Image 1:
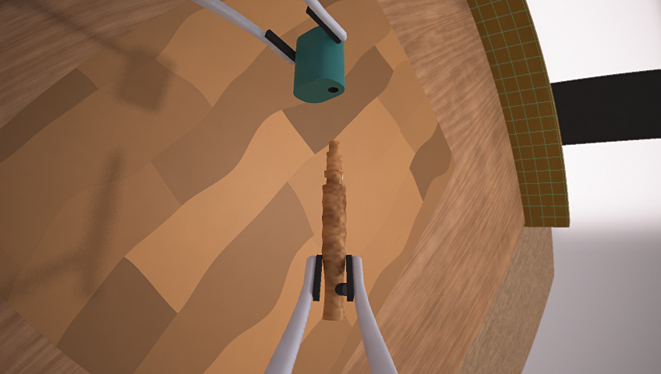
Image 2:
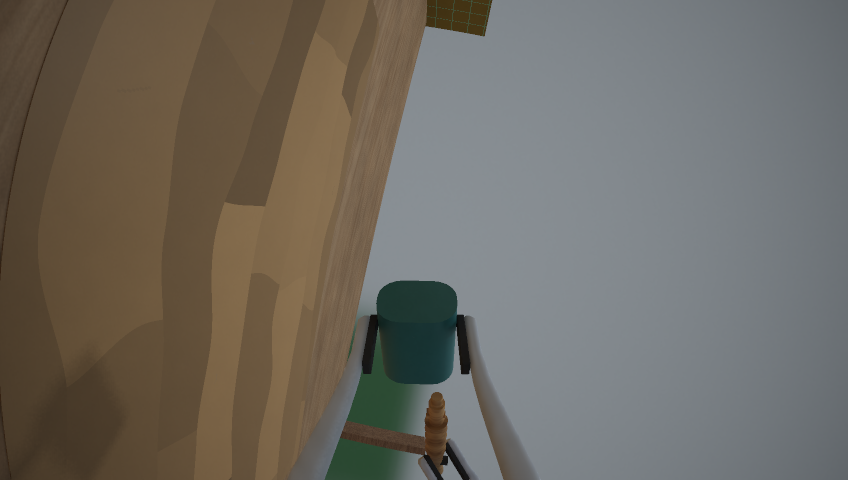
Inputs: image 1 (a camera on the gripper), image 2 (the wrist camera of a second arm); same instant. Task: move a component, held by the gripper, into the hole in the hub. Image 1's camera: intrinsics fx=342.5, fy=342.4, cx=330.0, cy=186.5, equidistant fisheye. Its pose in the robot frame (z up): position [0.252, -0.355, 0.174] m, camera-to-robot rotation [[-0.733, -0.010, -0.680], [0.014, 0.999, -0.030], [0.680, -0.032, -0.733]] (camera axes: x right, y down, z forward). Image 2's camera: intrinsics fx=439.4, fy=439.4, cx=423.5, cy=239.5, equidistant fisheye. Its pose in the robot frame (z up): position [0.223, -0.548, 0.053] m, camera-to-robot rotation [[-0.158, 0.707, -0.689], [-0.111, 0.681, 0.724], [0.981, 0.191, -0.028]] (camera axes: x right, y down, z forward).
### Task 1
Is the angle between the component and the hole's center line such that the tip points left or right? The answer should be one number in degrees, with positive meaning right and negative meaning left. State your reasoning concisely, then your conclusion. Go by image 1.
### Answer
Tip at (334, 142)
50 mm back along its center line: (334, 257)
If it were straight, that would be at (334, 257)
The difference has a component of 0.0 px left
At about 2.44 px/mm, that's 0.0 / 2.44 = 0.0 mm
Its tail end leans asin(0.0 / 50) = 0° that way
So: 0
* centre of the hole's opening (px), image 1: (333, 90)
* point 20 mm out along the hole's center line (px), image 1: (333, 128)
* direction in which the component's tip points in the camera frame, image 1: [0.00, -0.97, 0.24]
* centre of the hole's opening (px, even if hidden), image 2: (436, 356)
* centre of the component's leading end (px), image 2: (436, 396)
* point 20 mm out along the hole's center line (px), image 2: (435, 387)
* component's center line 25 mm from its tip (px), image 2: (436, 425)
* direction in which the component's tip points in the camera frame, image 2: [-0.01, -0.80, -0.59]
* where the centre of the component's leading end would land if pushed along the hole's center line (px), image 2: (438, 356)
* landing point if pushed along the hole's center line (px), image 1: (334, 89)
